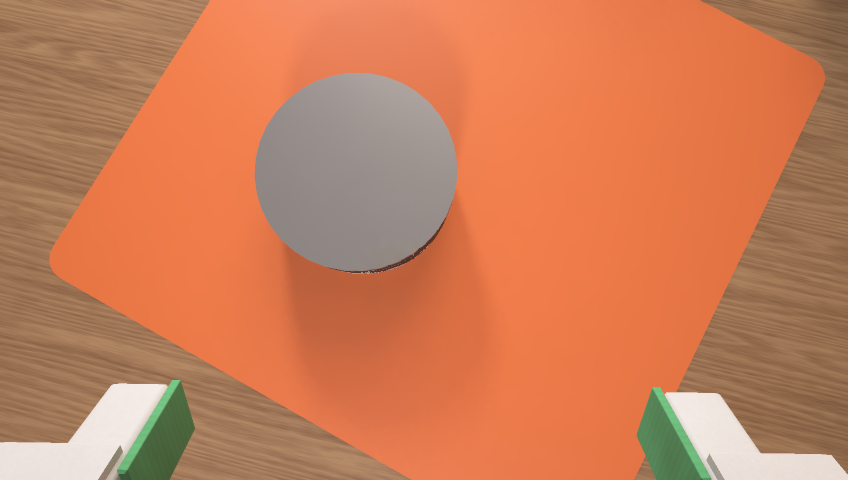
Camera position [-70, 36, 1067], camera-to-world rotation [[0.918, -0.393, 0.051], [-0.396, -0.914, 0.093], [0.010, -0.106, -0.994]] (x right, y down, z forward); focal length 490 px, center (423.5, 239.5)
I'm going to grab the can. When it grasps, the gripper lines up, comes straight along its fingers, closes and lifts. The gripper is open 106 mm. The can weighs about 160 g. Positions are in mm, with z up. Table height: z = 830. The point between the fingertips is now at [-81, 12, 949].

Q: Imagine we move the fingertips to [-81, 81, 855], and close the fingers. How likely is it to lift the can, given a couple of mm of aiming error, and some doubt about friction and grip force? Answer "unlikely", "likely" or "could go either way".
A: likely

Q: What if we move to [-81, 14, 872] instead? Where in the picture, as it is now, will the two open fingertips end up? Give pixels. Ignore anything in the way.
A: [279, 354] and [551, 358]

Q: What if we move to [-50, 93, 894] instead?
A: [260, 123] and [551, 129]

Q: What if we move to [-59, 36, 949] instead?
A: [241, 270] and [682, 278]
